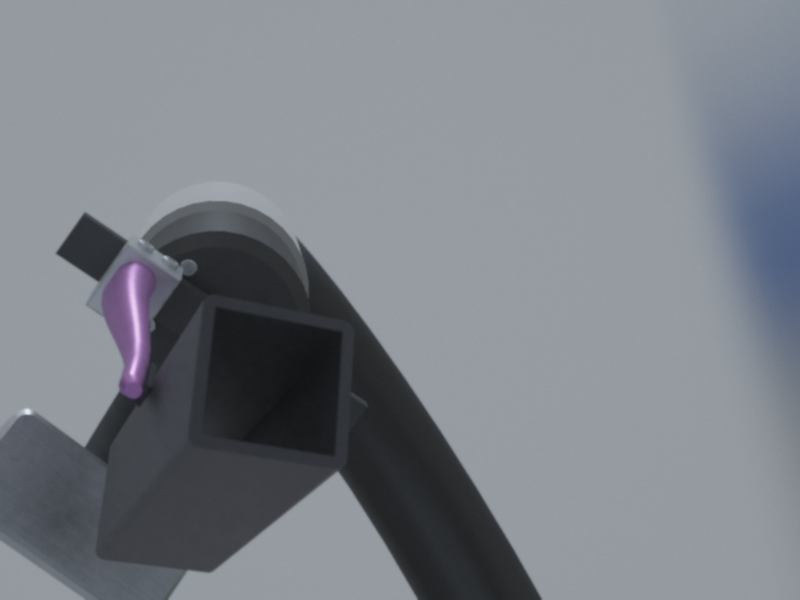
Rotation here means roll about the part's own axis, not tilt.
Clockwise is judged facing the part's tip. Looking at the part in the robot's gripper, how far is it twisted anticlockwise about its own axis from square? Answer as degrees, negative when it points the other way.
22
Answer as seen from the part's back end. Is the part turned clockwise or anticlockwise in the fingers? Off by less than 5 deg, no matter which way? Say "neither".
clockwise
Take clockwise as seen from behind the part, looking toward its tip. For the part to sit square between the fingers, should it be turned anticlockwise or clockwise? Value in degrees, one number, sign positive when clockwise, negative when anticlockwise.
-22
